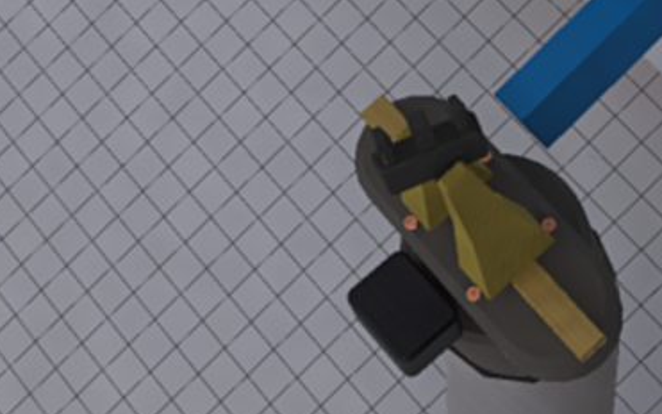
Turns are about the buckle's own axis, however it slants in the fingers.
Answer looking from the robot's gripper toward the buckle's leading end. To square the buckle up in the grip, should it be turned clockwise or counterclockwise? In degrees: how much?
clockwise, 19°

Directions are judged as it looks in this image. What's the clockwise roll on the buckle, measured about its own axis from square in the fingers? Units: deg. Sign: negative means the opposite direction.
+19
